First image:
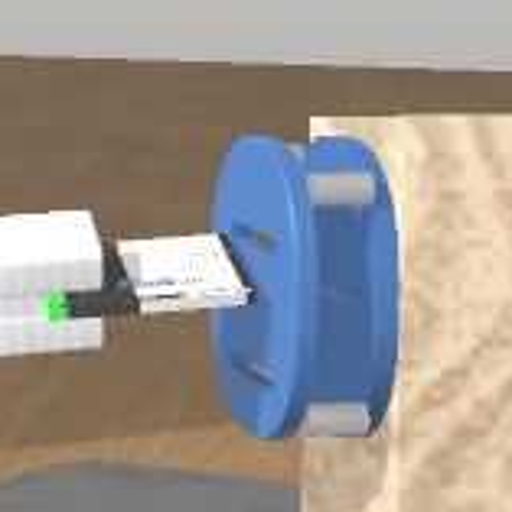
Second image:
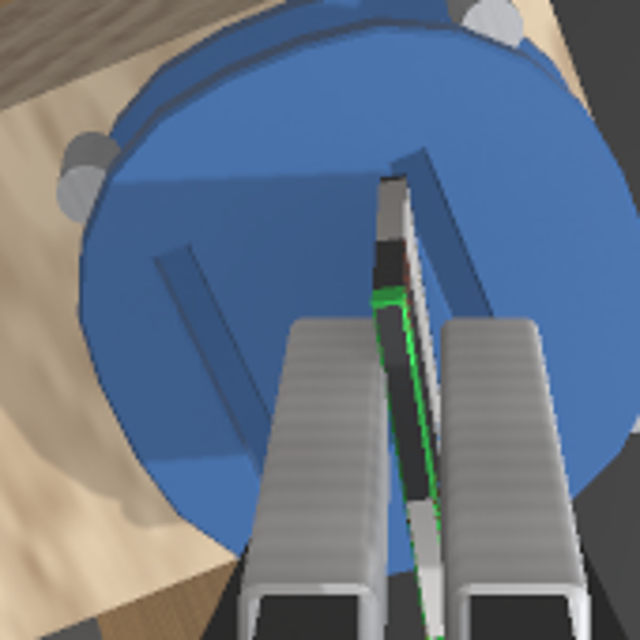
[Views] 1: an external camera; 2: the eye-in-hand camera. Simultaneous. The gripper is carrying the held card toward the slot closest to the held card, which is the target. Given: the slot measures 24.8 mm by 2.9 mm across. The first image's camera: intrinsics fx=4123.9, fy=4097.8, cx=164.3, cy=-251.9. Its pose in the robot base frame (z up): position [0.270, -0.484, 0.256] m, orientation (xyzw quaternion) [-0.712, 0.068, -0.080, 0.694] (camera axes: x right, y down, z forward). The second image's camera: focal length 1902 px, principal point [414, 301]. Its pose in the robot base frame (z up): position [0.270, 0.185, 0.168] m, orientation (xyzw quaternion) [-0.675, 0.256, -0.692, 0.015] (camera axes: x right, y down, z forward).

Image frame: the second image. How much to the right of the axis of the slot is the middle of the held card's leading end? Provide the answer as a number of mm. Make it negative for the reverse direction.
-4.2
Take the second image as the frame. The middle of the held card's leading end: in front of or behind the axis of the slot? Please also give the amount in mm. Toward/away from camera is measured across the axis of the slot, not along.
behind, 0.2 mm
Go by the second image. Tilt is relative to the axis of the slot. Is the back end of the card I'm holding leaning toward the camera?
Yes.
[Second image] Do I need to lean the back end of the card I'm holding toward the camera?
No.
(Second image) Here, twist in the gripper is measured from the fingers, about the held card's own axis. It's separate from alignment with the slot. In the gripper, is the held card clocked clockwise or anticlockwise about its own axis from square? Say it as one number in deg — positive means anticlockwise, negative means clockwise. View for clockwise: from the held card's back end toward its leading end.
8
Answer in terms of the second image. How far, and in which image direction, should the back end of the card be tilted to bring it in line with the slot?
5° to the right
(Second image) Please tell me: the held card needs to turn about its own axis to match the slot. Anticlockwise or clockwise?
anticlockwise
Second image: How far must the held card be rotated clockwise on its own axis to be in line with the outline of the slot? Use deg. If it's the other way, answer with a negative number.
-13
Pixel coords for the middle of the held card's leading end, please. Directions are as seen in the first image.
[241, 267]
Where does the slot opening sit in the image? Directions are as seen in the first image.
[253, 240]
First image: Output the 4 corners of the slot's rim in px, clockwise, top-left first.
[231, 220], [276, 243], [276, 262], [231, 238]
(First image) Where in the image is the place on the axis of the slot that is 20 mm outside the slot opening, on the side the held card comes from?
[127, 243]
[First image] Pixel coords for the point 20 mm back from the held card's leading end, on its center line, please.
[113, 278]
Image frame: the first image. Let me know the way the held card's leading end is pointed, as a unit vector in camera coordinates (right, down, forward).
[0.98, -0.06, 0.16]
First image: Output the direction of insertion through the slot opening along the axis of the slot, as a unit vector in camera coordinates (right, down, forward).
[0.97, 0.01, 0.26]
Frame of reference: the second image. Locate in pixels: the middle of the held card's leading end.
[415, 317]
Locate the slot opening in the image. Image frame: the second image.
[460, 291]
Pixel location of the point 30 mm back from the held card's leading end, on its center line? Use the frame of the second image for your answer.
[415, 463]
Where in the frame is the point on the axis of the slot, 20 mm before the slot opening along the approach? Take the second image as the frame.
[496, 393]
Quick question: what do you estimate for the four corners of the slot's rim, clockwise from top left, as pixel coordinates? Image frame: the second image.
[388, 165], [422, 151], [528, 410], [496, 423]
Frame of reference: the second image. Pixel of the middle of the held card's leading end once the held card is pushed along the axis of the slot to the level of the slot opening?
[412, 309]
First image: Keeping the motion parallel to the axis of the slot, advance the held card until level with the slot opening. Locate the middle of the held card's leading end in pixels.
[252, 267]
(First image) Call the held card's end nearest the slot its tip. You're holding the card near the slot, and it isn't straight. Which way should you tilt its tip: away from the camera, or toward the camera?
away
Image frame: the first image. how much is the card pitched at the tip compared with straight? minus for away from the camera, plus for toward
+6°
